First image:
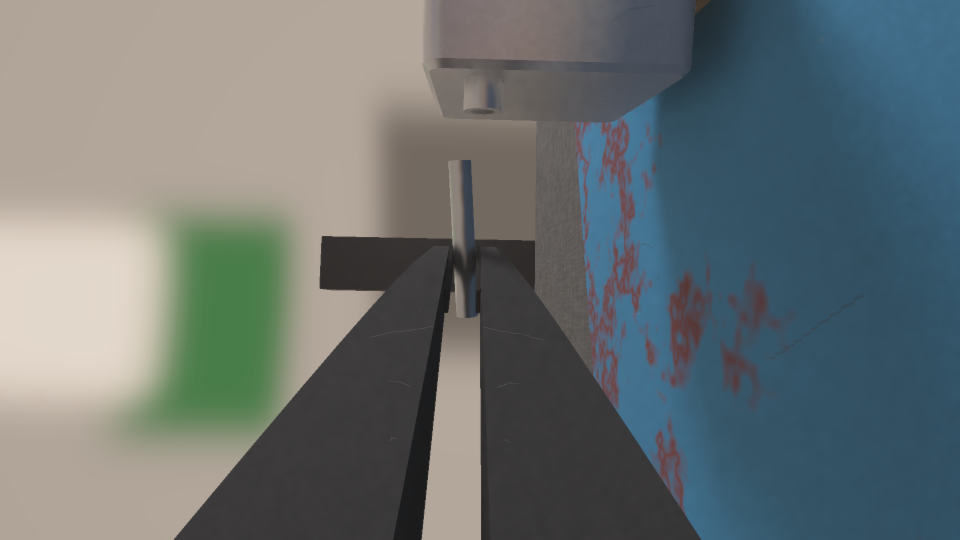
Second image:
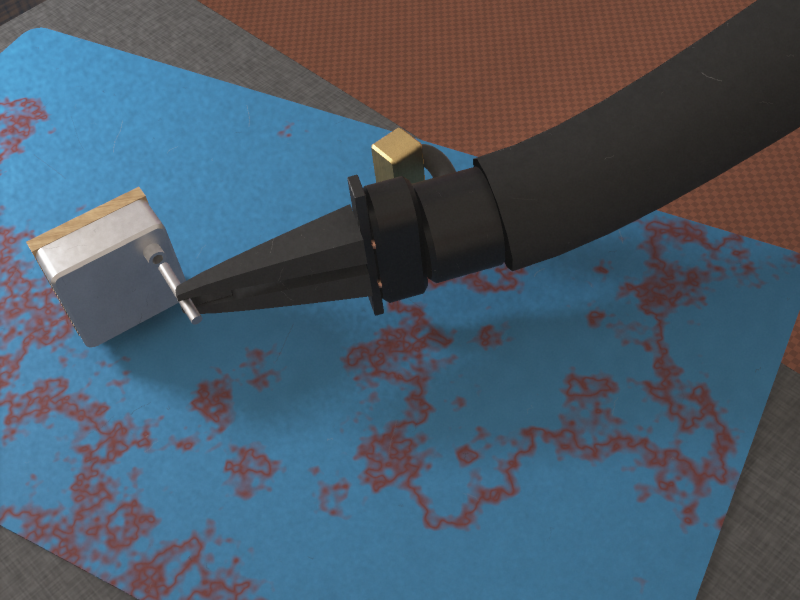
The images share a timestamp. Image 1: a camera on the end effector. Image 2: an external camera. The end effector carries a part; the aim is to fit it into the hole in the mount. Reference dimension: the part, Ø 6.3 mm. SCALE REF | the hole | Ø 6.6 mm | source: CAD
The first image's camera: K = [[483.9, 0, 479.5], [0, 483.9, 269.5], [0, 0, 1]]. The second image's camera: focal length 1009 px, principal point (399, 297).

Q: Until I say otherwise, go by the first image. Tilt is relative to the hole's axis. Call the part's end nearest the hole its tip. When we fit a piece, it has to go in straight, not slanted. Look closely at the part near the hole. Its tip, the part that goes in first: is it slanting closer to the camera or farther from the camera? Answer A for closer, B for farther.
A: A
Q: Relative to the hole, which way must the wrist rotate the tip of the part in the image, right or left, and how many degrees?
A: Right, 4 degrees
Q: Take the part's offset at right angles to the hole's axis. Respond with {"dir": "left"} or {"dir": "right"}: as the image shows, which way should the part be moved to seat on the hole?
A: {"dir": "right"}
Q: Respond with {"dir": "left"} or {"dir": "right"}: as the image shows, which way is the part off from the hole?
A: {"dir": "left"}
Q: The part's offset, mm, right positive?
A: -6 mm
